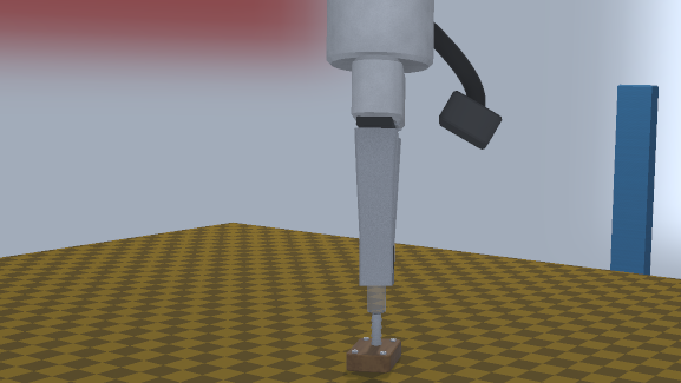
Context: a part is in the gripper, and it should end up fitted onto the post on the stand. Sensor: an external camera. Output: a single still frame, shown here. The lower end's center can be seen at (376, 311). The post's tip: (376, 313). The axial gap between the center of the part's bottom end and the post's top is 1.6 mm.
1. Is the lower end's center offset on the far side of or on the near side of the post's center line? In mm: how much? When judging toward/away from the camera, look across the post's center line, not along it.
Unclear from this view: somewhere between 2.0 mm to the near side and 13.0 mm to the far side. A closer look or another angle would help.

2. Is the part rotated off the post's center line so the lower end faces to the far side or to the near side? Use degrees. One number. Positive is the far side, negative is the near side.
0

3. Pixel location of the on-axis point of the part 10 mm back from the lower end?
(376, 297)

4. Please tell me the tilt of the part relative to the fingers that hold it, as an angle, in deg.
9

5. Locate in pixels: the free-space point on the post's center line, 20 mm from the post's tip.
(376, 285)

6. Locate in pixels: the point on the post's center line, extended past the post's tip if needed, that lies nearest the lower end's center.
(376, 311)

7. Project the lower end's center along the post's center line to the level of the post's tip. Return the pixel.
(376, 313)
